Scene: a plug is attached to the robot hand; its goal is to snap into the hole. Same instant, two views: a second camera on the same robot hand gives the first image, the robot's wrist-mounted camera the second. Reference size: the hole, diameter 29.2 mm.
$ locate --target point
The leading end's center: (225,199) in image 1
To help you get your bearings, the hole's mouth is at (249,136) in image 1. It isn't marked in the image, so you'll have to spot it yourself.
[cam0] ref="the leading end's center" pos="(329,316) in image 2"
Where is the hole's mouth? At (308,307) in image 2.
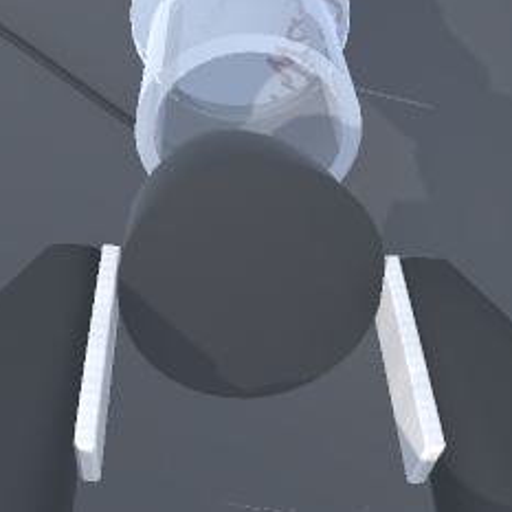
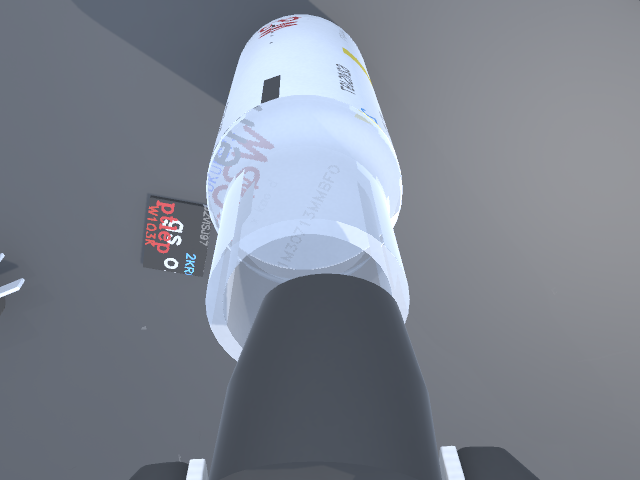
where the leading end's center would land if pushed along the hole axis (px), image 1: (224,161)
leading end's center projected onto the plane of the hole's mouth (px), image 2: (326,282)
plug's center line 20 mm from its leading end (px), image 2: (326,440)
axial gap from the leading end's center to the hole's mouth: 0.0096 m

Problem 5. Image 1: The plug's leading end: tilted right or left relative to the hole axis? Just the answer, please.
left

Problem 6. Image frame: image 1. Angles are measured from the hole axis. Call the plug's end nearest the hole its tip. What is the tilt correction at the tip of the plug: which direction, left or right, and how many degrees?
Right, 6°

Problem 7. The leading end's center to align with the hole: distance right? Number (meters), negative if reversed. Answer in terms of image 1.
0.0039

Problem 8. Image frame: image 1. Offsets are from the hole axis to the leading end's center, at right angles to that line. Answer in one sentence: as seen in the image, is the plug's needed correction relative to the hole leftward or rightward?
Its needed correction is rightward.

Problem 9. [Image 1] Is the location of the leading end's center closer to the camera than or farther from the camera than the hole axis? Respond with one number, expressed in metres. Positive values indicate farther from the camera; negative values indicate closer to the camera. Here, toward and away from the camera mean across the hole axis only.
0.0047

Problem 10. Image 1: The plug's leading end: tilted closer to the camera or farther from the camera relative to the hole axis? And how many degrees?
farther, 18°

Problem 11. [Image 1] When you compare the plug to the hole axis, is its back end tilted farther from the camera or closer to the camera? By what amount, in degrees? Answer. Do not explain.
closer, 18°
